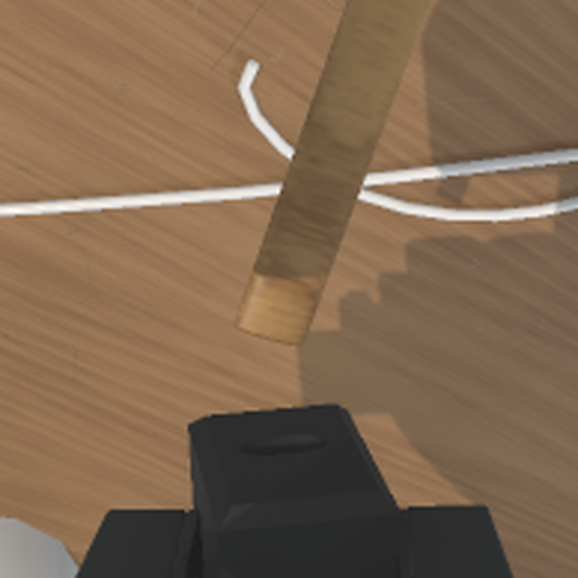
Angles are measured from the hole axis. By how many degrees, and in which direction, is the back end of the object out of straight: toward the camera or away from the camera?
11.6°, away from the camera

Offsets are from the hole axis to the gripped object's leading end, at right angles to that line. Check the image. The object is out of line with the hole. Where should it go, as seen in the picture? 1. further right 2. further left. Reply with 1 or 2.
1

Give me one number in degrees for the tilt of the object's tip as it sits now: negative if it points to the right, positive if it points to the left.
+21.2°

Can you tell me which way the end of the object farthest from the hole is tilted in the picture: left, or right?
Right

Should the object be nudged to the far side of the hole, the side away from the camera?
No

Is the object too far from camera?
Yes
